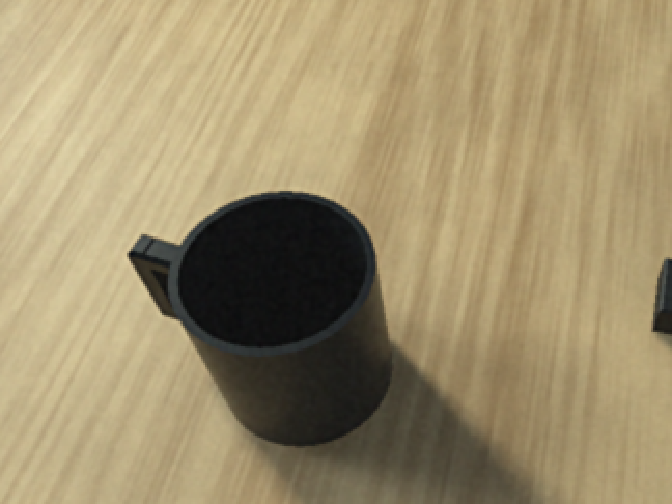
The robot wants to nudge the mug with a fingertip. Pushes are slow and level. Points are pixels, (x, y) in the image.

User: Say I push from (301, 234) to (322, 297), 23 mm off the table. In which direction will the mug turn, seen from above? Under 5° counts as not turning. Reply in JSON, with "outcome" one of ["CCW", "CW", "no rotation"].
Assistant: {"outcome": "CW"}
